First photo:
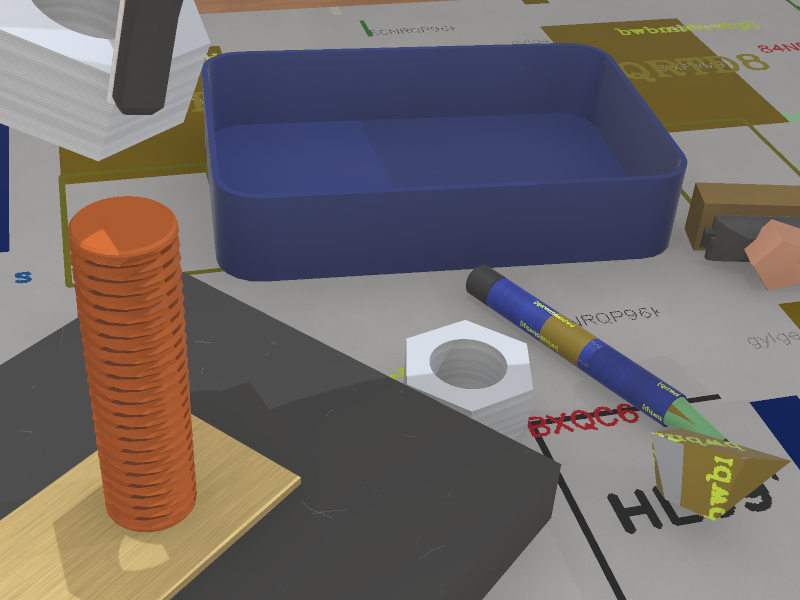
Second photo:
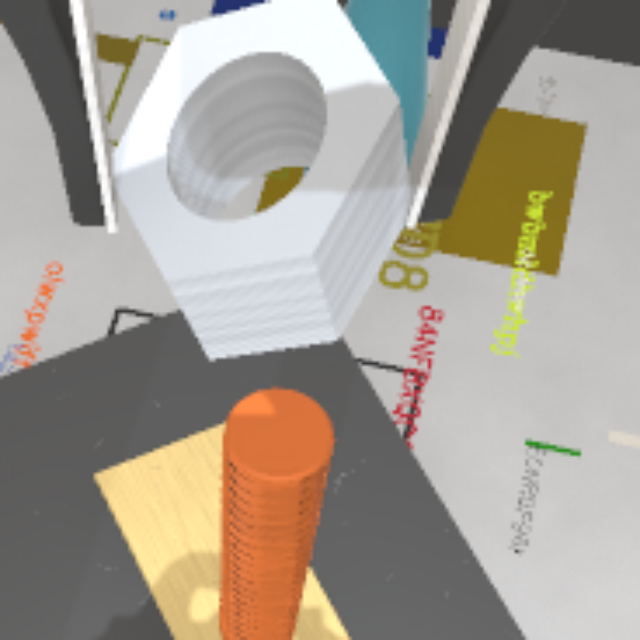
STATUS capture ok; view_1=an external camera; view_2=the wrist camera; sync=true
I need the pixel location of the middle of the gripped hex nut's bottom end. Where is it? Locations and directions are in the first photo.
[73, 79]

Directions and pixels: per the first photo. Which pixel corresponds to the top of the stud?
[122, 222]

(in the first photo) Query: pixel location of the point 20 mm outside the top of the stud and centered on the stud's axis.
[114, 140]

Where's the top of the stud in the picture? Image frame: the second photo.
[278, 432]

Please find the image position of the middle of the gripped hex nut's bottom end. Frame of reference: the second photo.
[277, 239]

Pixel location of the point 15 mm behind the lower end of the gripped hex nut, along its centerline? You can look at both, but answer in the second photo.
[254, 167]

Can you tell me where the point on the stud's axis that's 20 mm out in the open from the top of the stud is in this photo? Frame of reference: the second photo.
[287, 354]

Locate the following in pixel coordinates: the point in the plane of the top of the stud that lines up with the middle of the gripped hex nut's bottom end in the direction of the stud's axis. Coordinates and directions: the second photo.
[264, 402]

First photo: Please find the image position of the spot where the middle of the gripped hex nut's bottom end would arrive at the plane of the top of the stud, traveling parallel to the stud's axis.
[93, 237]

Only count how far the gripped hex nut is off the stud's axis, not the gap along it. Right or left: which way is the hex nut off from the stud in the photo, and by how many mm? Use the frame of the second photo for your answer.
Left, 4 mm

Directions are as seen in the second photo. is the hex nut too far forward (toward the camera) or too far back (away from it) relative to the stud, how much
too far back, 7 mm

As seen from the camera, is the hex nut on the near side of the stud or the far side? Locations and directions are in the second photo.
far

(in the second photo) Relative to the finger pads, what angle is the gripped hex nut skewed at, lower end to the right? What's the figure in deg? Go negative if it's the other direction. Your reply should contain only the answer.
19

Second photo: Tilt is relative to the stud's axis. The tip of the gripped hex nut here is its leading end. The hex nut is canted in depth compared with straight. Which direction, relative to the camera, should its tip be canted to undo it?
Toward the camera

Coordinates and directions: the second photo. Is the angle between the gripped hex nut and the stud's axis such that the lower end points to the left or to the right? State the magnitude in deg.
17 degrees right

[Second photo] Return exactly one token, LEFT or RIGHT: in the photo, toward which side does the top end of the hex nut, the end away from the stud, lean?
LEFT
